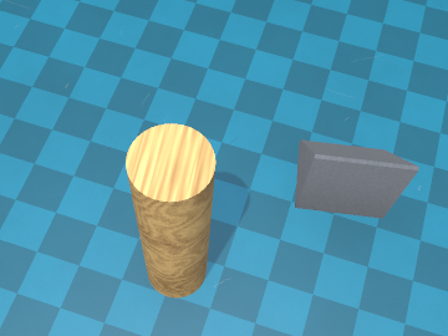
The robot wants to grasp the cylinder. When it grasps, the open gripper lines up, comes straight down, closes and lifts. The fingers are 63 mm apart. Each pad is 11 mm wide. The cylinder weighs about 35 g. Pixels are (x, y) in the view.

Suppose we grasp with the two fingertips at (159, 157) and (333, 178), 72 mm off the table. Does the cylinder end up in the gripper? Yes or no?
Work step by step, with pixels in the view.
Way in: a finger hits the cylinder at (151, 128).
Answer: No
